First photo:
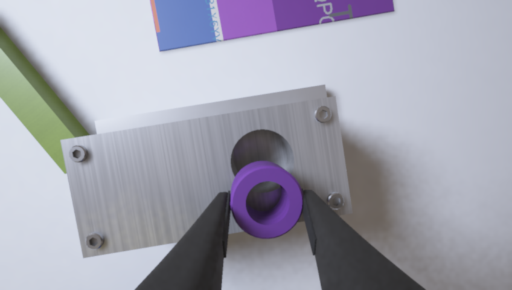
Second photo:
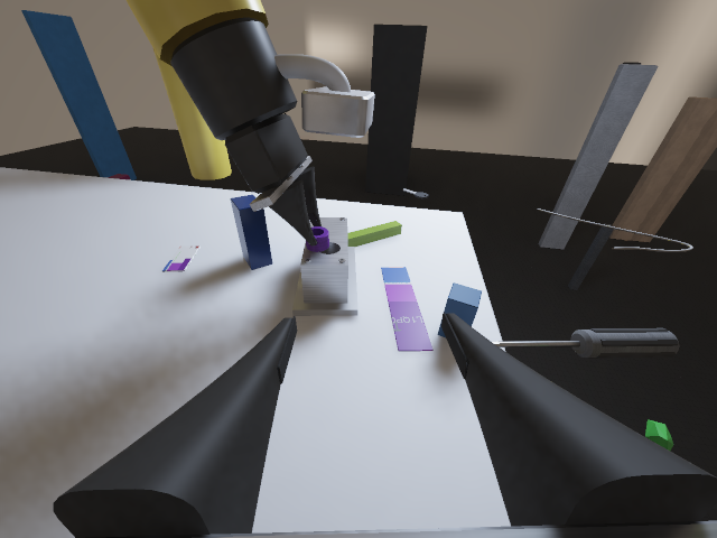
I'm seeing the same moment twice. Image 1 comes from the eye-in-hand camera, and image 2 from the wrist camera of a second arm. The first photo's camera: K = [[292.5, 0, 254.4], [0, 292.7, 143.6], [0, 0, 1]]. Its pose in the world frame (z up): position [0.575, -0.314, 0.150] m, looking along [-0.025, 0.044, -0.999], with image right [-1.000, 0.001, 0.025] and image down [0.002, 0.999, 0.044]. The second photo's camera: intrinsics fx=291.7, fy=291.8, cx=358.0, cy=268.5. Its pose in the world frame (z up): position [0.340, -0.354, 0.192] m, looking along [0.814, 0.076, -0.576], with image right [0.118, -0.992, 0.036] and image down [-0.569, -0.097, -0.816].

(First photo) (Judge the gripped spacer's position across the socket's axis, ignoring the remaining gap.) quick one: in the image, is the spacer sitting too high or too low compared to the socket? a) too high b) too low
b
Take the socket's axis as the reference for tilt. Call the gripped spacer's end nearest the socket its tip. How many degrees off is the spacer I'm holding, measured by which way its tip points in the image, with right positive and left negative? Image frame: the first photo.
-3°
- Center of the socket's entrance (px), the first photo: (262, 161)
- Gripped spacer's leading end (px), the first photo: (262, 192)
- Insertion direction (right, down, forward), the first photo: [-0.02, -0.04, 1.00]
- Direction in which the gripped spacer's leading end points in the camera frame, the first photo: [-0.07, -0.05, 1.00]
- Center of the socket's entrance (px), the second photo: (328, 248)
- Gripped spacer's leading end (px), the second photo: (317, 245)
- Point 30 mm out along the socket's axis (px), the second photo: (328, 218)
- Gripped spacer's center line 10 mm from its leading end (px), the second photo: (317, 236)
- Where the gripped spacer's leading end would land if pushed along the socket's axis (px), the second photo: (317, 247)
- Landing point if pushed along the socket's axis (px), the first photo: (262, 191)
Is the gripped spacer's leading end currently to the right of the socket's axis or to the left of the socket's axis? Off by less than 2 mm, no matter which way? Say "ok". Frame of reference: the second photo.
Left
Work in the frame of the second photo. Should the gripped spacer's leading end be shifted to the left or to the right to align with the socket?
Right
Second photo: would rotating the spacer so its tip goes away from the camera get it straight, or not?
no
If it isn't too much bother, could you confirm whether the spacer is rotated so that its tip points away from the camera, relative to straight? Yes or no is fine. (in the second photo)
Yes
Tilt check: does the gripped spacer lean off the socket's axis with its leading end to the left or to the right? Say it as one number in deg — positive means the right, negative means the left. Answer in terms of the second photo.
1
